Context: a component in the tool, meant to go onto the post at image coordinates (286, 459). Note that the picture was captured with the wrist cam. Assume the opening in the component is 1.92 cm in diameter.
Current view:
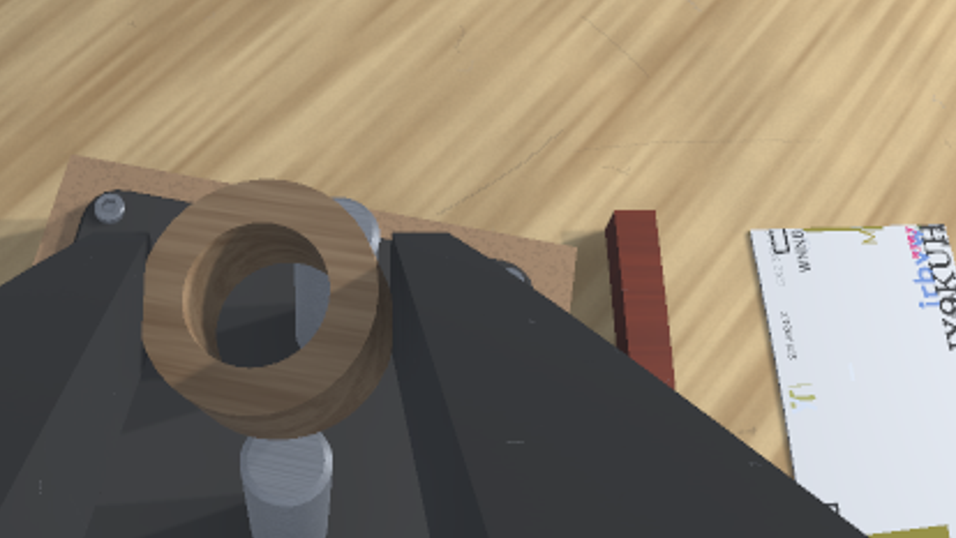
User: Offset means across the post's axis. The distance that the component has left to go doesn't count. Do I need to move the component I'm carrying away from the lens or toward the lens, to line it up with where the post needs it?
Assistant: I need to move it toward the lens.
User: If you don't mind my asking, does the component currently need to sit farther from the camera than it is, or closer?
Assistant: closer
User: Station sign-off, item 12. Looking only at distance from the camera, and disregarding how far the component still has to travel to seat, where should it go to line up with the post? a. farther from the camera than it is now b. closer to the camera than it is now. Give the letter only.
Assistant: b
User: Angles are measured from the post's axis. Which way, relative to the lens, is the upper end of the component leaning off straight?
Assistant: Toward the lens
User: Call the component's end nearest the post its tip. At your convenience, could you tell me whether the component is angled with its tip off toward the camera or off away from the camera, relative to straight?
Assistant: Away
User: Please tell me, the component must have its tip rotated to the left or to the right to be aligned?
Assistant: To the left.
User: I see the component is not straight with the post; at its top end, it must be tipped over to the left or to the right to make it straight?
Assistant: It must be tipped to the right.
